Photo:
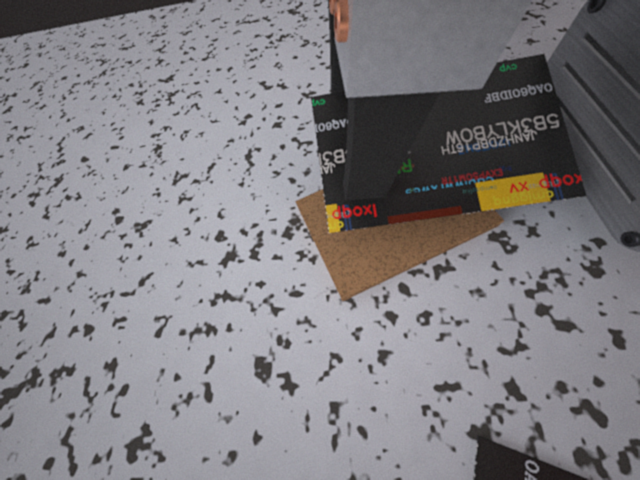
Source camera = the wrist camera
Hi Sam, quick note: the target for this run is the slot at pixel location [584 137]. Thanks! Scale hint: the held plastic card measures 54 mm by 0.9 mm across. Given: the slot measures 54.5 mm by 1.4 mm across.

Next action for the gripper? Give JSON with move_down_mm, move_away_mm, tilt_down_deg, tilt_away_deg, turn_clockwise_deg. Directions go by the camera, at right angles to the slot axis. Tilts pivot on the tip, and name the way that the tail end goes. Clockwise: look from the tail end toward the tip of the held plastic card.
{"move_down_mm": 6.0, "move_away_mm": 1.0, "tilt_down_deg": 0, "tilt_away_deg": 0, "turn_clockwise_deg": -17}
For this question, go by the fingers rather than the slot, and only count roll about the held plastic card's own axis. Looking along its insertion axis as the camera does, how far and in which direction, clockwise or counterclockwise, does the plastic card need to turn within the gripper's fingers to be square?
It needs to turn 17° counterclockwise in the fingers.
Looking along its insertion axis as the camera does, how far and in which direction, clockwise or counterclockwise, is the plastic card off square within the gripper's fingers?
It's 17° clockwise off square in the fingers.
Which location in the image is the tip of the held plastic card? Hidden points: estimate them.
(564, 122)
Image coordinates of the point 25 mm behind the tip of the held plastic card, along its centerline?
(489, 134)
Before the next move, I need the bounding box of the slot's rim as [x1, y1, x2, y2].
[547, 87, 632, 199]
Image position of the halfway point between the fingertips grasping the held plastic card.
(354, 147)
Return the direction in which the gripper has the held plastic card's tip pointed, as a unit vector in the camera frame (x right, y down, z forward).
[0.99, -0.14, -0.07]
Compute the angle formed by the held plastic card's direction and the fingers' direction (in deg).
97
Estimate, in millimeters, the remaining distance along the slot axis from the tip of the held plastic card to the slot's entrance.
8.4 mm
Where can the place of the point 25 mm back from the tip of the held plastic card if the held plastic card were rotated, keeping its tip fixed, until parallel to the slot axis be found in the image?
(489, 134)
